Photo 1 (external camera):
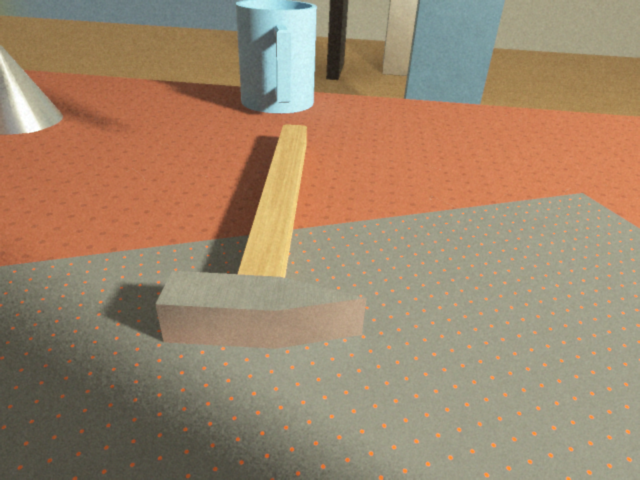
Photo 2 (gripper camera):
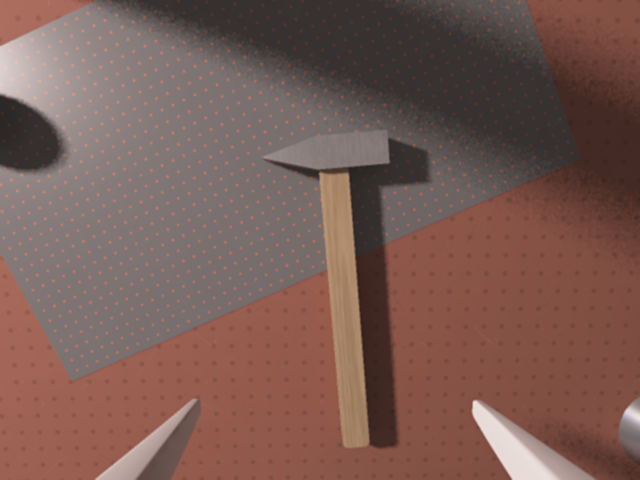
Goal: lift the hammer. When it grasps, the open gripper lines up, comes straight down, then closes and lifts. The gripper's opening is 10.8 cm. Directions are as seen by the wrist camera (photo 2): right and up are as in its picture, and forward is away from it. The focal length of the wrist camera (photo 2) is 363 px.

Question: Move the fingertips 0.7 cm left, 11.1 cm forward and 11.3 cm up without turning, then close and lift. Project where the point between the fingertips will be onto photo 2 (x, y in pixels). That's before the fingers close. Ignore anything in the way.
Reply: (320, 172)

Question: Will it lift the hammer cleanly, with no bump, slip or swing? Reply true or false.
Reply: true

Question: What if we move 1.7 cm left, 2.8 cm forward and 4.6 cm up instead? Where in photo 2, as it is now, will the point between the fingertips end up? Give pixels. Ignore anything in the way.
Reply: (298, 282)

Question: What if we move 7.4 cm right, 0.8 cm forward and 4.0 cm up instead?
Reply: (514, 302)
